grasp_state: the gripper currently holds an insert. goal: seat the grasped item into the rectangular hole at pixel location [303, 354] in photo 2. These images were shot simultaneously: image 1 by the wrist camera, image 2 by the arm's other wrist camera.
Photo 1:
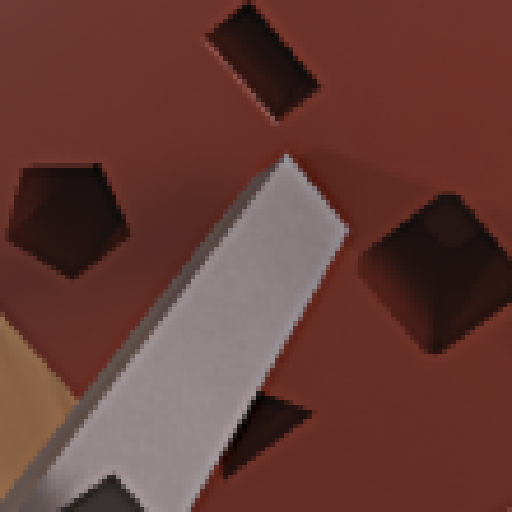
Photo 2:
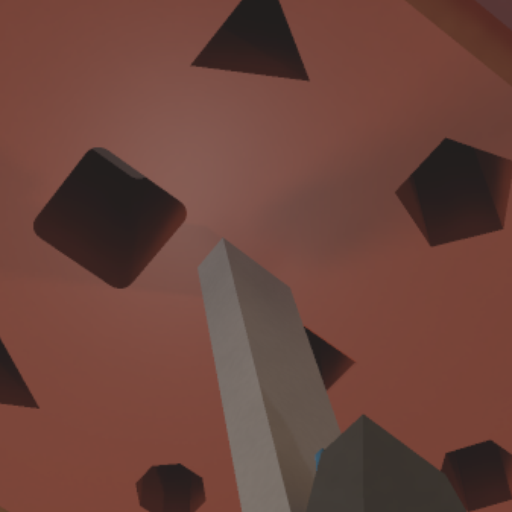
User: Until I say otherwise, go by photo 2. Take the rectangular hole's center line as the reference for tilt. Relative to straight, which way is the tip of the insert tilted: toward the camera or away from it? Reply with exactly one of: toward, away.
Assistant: away
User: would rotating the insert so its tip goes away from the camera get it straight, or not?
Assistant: no
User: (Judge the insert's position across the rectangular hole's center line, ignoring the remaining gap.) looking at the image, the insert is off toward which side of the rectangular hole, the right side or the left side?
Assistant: the left side
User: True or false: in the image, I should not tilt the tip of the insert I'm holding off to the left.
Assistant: True
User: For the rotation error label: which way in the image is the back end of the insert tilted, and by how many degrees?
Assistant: Right, 6°
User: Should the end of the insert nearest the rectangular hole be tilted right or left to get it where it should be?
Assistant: right
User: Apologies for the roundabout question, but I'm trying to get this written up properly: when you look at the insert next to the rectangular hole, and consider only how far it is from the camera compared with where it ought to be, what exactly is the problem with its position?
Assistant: It's too close to the camera
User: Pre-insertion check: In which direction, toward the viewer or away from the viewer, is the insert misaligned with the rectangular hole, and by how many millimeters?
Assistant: Toward the viewer, 13.0 mm
